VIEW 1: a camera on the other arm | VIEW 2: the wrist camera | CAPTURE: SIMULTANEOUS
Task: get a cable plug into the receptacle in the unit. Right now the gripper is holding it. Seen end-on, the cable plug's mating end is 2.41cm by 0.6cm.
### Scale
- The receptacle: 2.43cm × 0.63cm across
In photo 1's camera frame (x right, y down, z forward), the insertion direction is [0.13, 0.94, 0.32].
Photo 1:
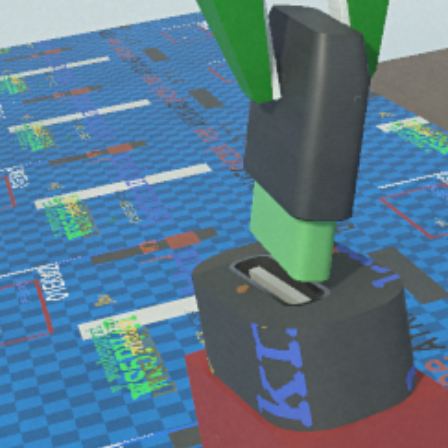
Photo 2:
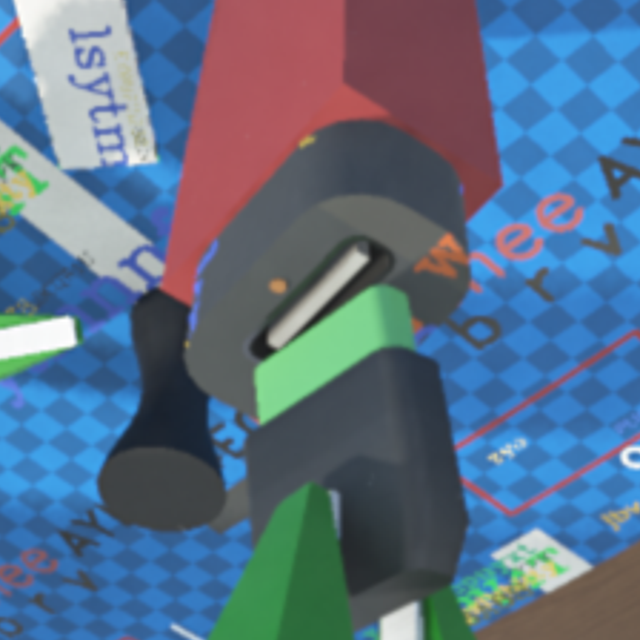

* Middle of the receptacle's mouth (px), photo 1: (277, 279)
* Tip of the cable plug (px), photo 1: (287, 253)
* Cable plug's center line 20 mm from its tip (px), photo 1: (302, 131)
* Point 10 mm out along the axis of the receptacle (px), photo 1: (267, 219)
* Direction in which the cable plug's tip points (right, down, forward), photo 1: [-0.14, 0.94, 0.30]
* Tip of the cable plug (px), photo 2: (328, 335)
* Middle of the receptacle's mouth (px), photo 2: (317, 306)
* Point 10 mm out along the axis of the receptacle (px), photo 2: (314, 360)
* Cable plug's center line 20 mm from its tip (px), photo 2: (348, 475)
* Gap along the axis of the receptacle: 3.7 mm
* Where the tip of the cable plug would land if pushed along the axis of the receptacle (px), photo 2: (329, 315)
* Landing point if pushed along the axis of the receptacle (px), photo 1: (291, 275)
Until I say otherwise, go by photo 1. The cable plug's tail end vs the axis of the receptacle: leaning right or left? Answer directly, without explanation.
Right
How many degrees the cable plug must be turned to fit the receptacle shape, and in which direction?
5.7° counterclockwise
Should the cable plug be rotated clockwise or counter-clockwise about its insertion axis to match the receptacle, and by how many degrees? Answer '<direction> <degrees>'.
counter-clockwise 5.7
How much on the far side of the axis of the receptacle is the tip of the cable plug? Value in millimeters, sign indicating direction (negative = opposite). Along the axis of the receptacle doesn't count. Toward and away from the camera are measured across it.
0.5
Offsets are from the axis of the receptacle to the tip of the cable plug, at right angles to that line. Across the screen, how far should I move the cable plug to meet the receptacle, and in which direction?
2.2 mm to the left
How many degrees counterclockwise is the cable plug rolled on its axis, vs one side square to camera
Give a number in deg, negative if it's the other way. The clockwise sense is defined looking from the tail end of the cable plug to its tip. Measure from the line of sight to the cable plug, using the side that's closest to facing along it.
21.7
